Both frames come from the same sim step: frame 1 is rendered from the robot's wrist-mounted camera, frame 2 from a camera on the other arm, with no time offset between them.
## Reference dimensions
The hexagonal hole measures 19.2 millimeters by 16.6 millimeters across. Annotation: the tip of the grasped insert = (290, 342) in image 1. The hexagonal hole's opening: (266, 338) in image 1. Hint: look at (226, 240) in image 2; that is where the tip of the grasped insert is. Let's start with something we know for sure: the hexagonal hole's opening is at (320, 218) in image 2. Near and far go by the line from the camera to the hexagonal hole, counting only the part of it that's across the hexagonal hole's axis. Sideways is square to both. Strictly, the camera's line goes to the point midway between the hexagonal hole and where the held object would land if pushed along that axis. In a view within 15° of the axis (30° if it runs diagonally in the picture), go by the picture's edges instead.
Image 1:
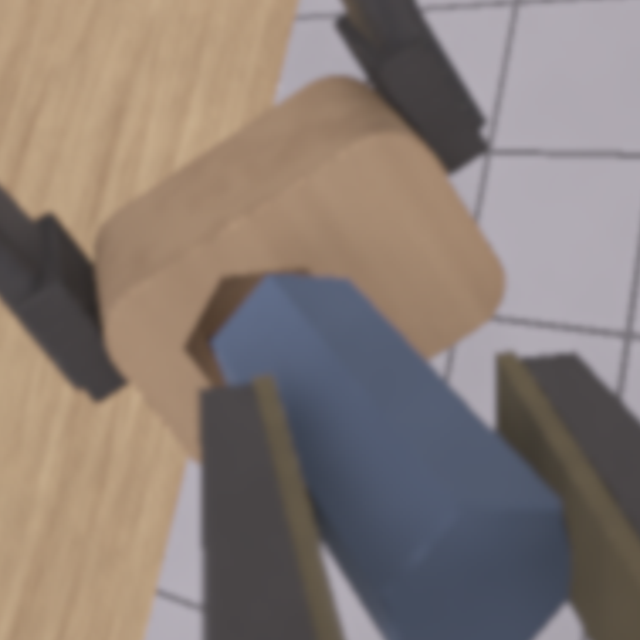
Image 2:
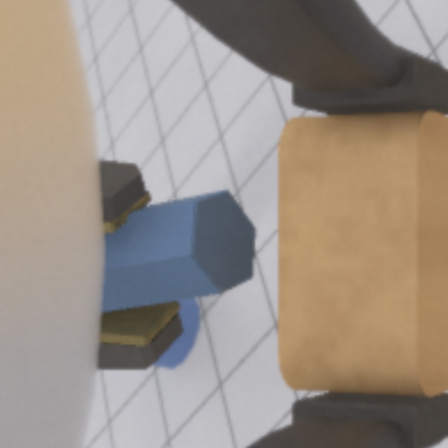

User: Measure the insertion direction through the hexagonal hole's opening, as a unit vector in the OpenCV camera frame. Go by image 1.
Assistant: [-0.10, -0.29, 0.95]
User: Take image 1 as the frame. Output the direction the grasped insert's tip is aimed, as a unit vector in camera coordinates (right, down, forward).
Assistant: [-0.28, -0.30, 0.91]
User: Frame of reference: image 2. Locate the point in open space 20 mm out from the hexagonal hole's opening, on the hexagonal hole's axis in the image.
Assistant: (211, 219)
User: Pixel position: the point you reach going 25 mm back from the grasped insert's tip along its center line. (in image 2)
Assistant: (107, 261)
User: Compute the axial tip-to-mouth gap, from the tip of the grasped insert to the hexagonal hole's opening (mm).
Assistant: 13.4 mm
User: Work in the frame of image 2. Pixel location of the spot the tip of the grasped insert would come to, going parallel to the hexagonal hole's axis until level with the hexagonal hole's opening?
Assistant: (302, 240)
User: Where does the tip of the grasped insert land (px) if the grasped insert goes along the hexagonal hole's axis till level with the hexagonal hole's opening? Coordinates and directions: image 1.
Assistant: (264, 281)
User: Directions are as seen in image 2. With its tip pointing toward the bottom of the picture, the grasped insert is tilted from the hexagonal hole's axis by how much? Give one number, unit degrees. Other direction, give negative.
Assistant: -8
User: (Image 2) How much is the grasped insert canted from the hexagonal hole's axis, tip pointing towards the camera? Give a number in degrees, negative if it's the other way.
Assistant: 7
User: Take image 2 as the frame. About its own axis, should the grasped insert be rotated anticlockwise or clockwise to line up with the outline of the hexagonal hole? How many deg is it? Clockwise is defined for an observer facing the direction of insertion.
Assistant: Anticlockwise, 14 degrees
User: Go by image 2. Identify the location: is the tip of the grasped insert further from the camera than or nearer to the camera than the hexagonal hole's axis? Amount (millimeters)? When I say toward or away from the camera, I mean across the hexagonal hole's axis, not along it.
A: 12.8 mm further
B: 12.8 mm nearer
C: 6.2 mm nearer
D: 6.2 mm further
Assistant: C
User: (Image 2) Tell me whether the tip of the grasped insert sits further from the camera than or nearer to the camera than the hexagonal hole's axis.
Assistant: Nearer
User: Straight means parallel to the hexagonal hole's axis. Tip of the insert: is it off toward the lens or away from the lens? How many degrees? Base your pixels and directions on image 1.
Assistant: Toward the lens, 5°
